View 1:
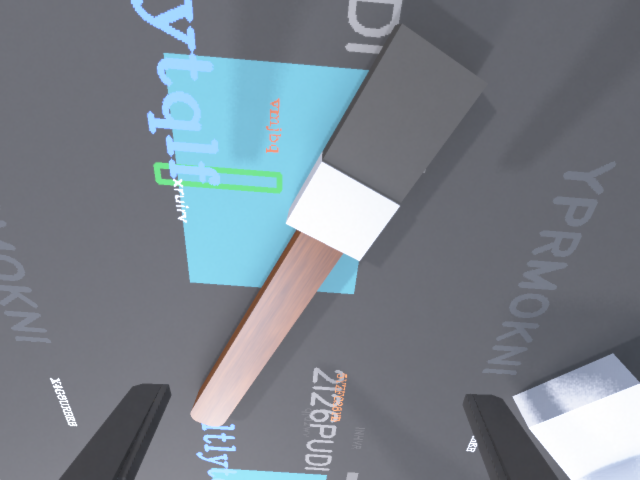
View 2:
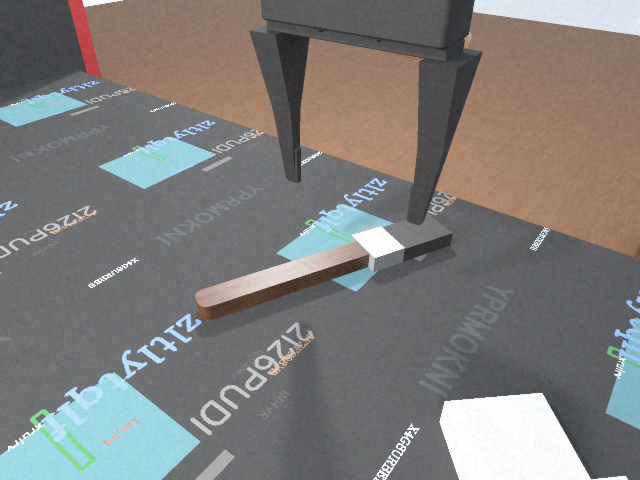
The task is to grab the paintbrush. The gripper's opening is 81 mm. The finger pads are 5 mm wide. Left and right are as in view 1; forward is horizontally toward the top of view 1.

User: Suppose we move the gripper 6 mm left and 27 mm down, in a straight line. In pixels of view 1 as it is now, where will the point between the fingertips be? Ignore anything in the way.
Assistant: [301, 324]

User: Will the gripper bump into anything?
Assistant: No.
